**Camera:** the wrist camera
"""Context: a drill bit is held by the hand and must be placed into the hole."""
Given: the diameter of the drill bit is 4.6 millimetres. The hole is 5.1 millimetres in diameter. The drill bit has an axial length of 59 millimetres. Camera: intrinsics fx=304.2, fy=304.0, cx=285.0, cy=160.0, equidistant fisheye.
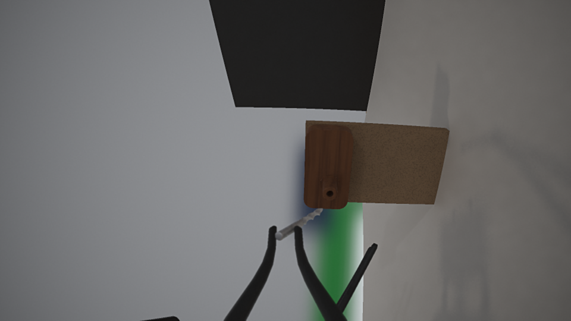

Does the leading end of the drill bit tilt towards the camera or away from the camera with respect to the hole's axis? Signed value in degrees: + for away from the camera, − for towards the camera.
19.1
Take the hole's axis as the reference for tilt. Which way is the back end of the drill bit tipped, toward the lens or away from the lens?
Toward the lens
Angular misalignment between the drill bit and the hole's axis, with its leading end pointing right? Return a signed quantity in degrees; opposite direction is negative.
19.7
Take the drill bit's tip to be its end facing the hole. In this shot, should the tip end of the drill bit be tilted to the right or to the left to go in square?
It should be tilted to the left.
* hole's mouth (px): (330, 194)
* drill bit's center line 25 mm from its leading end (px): (305, 219)
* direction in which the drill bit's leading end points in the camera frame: [0.45, -0.07, 0.89]
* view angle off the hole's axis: 29.5°
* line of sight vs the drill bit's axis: 24.5°
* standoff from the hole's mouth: 23.8 mm
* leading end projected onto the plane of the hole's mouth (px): (320, 193)
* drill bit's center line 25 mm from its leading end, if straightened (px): (319, 232)
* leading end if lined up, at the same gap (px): (330, 211)
